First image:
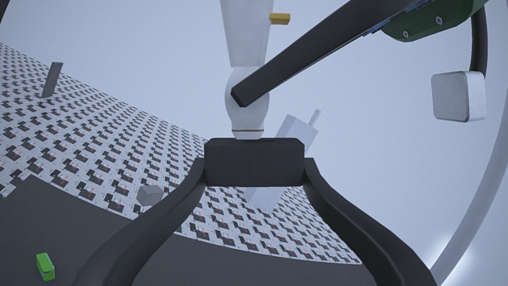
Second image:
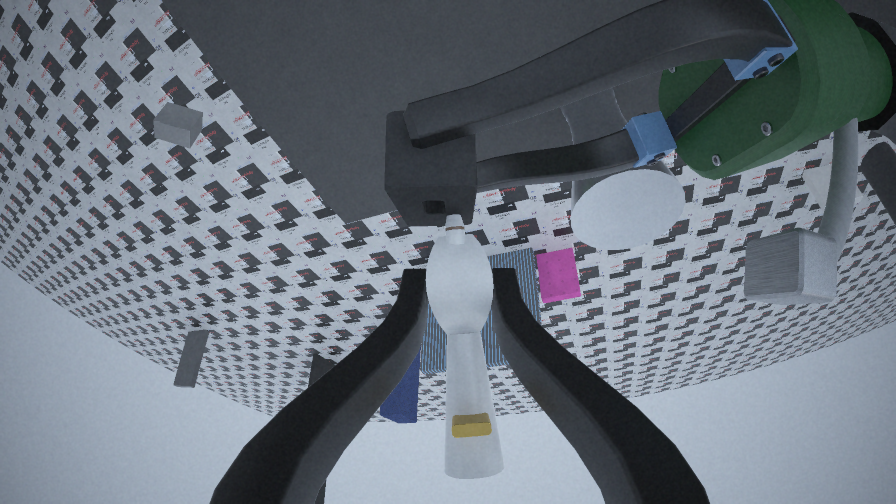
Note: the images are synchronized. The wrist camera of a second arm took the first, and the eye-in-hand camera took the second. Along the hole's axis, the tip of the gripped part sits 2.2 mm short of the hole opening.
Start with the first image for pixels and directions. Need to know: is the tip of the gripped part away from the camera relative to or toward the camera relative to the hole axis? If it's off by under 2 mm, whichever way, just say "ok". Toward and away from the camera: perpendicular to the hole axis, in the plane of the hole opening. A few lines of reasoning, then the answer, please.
The first image: leading end at [248, 138], hole at [259, 140]
The second image: leading end at [453, 218], hole at [434, 207]
Let g be the gap along the axis, d the offset away from the first image's camera, and s the offset to the right in the first image
s ≈ -5.6 mm
In the first image it looks 1.2 mm out along the axis: 0.99 g + 0.17 d = 1.2
In the second image it looks 5.9 mm across the axis (right is positive): -1.0 d - 0.06 s = 5.9
Solving: g = 2.2 mm, d = -5.6 mm
Answer: toward
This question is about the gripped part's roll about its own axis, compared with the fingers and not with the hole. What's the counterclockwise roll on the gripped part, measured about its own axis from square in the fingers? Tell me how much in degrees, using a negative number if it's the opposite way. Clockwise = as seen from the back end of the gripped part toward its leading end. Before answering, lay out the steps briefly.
Across its leading end, its midline runs from [235, 138] to [260, 138]
Square in the fingers, that would run from [235, 138] to [260, 138]
So it's rolled about 0°
Answer: 0
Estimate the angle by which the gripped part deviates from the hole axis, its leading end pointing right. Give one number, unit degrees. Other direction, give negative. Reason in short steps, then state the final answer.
Leading end at [248, 138]
50 mm back along its center line: [247, 35]
If it were straight, that would be at [247, 36]
The difference has a component of 0.7 px left
At about 2.09 px/mm, that's 0.7 / 2.09 = 0.3 mm
Its back end leans asin(0.3 / 50) = 0° that way
Answer: 0
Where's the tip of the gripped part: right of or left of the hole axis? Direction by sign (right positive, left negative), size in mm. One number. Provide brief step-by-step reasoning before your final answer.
Leading end at [248, 138], hole at [259, 140]
Gap along the axis ≈ 2.2 mm
Pushed straight in, it lands at [248, 142]
Its miss has a component of 11.2 px left
Scale that way ≈ 1.99 px/mm
Offset = 11.2 / 1.99 = 5.6 mm
Answer: -5.6
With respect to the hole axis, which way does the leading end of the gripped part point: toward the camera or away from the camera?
away
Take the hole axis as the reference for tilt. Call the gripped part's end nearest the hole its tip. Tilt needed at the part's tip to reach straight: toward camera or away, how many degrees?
Toward, 4°
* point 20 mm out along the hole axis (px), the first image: [259, 101]
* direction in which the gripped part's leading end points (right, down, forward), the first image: [0.01, 0.97, 0.24]
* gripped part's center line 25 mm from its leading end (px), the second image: [460, 301]
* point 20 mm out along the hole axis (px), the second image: [435, 276]
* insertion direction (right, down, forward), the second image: [-0.02, -0.99, 0.14]
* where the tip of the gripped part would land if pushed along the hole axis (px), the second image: [453, 211]
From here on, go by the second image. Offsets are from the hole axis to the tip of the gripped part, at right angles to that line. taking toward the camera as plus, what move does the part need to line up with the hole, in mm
+5.4 mm
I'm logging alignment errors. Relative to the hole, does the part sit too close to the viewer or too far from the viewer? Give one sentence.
It sits too far from the viewer.
